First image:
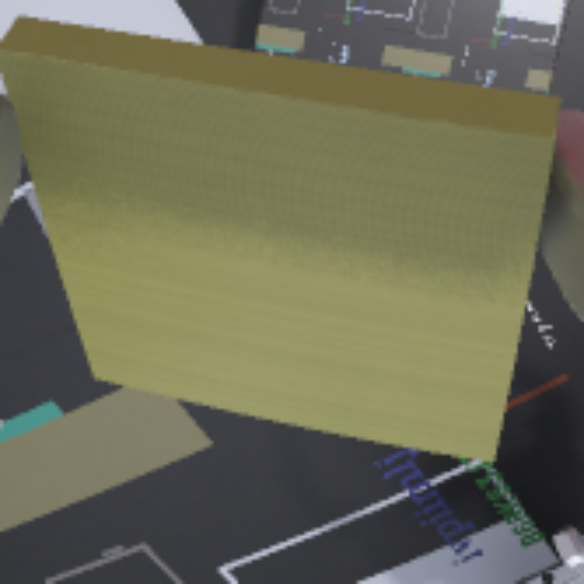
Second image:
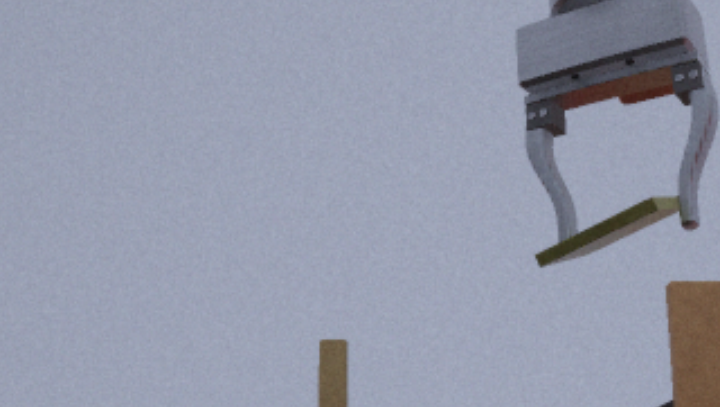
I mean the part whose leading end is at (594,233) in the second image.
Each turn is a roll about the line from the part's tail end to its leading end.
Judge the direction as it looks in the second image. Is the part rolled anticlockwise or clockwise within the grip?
Anticlockwise

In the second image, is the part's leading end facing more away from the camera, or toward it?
Toward
